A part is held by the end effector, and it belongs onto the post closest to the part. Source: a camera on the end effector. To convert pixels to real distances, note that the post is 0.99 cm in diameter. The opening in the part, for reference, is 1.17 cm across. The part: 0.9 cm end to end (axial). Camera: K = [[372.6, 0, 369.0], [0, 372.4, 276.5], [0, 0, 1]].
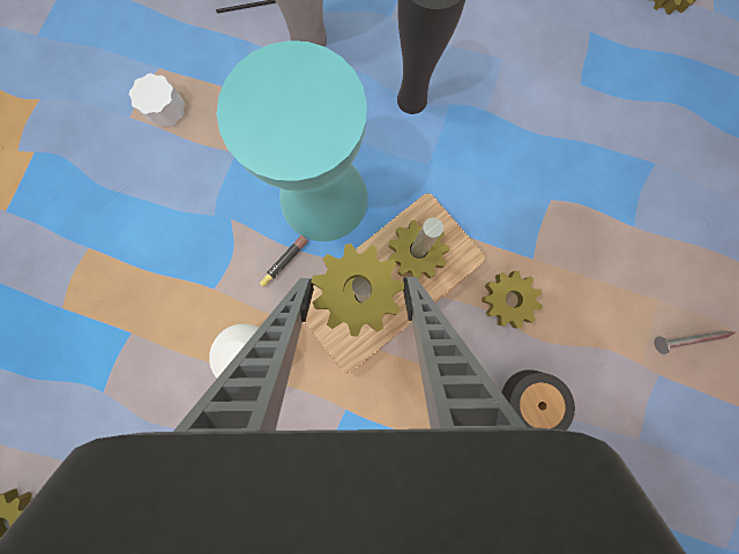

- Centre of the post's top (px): (362, 285)
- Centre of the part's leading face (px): (357, 290)
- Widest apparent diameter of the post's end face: 21 px
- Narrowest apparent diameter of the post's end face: 20 px
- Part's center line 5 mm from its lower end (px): (357, 289)
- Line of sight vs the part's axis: 5°
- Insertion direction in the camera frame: [0.00, 0.13, 0.99]

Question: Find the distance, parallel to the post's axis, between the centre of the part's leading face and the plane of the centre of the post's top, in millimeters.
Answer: Can't tell exactly from nearly end-on: probably 3 to 21 mm. A side view would help.
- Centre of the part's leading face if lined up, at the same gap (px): (361, 281)
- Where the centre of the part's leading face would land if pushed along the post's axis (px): (358, 294)

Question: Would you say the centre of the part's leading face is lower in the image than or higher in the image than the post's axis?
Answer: Lower

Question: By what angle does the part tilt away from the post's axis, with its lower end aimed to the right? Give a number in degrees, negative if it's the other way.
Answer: -3

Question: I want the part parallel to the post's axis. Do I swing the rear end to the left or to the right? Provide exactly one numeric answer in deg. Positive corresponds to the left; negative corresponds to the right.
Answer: 3
